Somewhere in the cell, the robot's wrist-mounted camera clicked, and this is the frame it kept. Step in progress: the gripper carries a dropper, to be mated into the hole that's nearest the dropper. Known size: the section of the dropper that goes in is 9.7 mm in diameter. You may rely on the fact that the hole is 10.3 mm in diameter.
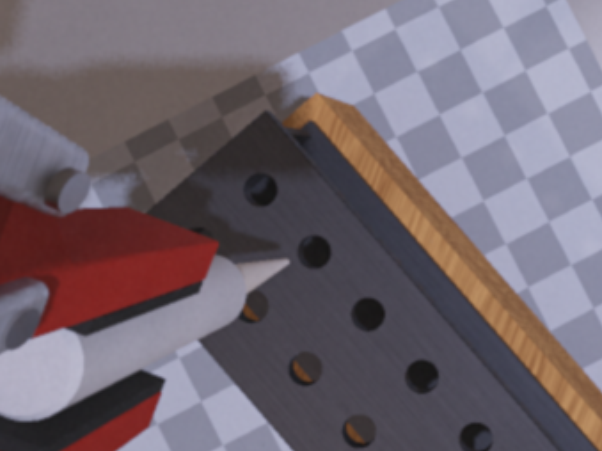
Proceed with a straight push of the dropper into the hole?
Yes. It's lined up and straight, so slide it straight in.
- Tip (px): (285, 261)
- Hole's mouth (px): (314, 252)
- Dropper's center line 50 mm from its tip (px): (194, 297)
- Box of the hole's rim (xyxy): [297, 235, 331, 269]
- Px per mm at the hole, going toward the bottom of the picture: 3.3
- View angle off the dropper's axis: 21 degrees
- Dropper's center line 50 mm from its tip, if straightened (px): (196, 292)
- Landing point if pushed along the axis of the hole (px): (314, 251)
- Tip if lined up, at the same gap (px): (285, 262)
